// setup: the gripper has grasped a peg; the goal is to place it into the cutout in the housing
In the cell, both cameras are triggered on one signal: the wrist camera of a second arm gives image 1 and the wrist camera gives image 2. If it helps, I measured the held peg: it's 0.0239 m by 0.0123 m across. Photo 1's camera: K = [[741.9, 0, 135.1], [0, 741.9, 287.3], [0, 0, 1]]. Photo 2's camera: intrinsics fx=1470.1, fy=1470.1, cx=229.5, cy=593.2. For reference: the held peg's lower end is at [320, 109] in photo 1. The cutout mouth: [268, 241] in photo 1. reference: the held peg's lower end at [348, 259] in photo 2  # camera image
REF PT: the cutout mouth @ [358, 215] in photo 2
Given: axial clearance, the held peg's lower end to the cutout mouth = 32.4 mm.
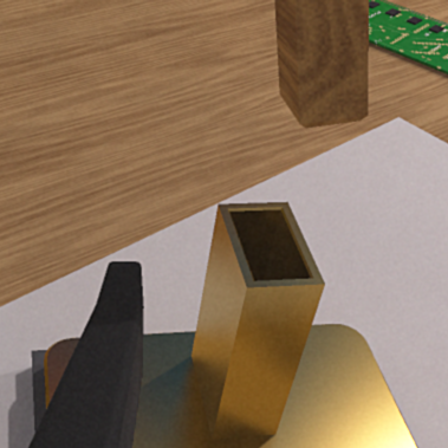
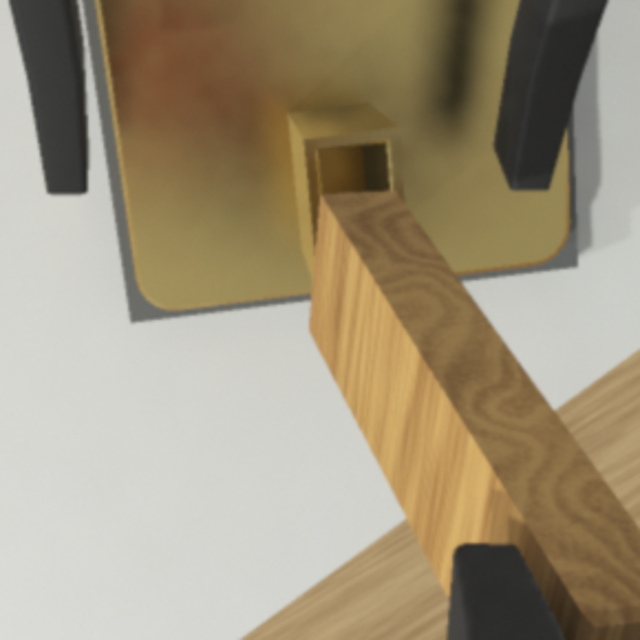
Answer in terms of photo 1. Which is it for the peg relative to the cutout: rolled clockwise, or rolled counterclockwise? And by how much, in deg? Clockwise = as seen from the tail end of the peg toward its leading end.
8° clockwise
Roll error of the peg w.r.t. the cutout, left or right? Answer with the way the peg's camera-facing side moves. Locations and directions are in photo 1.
Left
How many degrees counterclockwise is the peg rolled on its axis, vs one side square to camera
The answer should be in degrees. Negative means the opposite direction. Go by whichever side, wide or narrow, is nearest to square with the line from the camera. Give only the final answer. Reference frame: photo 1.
11
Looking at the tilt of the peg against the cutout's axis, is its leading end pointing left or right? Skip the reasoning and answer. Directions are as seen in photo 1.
Right
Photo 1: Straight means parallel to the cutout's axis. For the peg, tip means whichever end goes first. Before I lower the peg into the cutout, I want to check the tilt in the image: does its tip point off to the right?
Yes
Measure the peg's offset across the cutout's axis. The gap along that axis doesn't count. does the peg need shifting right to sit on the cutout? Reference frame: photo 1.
no
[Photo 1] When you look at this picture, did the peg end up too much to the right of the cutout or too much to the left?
right
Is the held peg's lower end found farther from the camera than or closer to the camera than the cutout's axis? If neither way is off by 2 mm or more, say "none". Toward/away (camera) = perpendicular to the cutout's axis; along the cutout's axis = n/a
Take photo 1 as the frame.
Farther
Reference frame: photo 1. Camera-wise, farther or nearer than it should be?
Farther
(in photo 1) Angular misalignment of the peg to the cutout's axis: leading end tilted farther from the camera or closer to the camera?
Closer
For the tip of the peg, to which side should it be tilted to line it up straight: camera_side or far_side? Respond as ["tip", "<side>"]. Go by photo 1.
["tip", "far_side"]
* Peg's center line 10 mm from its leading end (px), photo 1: [319, 58]
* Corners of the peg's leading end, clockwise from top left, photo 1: [286, 100], [334, 93], [359, 121], [305, 128]
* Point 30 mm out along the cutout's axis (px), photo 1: [297, 125]
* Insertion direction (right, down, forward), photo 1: [-0.06, 0.72, 0.69]
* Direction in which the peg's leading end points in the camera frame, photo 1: [0.14, 0.88, 0.46]
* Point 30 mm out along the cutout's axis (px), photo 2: [375, 242]
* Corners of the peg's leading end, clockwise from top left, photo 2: [325, 198], [385, 195], [371, 316], [314, 320]
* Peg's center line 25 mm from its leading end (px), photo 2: [394, 333]
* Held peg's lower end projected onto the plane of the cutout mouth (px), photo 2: [333, 227]
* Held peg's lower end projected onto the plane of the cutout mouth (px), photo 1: [287, 236]
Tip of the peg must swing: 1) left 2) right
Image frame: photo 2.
2
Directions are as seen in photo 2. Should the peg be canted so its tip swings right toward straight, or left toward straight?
Right
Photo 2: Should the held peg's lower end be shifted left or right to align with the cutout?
Right
